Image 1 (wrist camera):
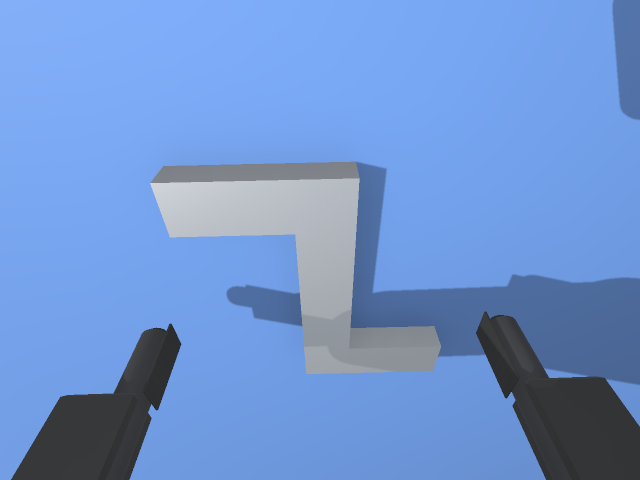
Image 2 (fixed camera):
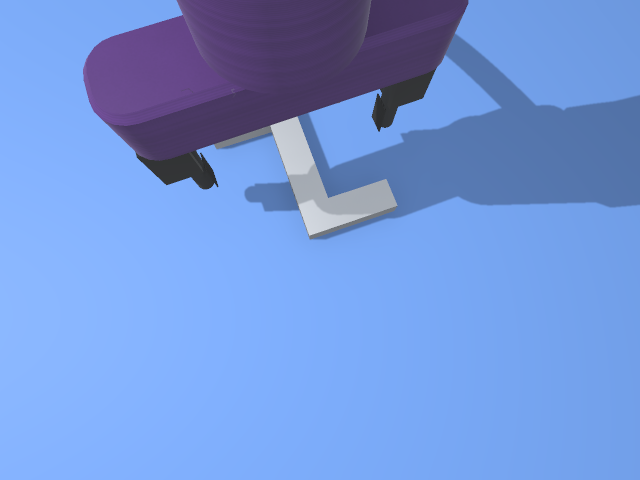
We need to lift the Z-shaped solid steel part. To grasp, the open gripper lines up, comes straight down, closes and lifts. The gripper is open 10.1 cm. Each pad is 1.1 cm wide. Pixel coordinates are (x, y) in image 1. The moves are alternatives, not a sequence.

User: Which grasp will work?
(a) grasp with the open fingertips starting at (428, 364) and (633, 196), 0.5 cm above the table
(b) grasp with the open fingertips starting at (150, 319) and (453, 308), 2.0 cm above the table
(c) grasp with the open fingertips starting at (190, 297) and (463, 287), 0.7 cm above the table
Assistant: (c)

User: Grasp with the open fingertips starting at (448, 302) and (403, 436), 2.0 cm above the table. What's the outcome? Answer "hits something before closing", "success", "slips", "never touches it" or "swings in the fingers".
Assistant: never touches it

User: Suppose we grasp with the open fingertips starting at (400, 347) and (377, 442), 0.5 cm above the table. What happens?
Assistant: A finger hits the Z-shaped solid steel part on the way in.

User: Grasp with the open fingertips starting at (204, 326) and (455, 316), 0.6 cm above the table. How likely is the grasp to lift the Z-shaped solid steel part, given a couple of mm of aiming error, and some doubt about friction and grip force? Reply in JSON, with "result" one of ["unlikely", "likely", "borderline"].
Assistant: {"result": "likely"}
